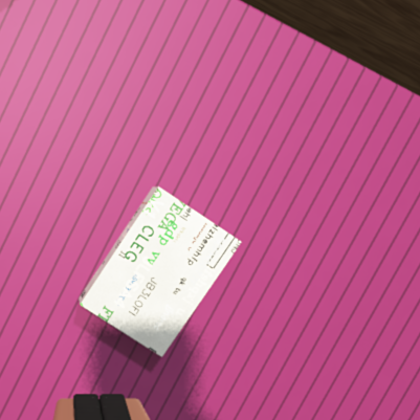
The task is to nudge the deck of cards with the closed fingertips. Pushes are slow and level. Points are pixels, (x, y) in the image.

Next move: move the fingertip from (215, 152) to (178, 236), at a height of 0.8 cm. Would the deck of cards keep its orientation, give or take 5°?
Yes.
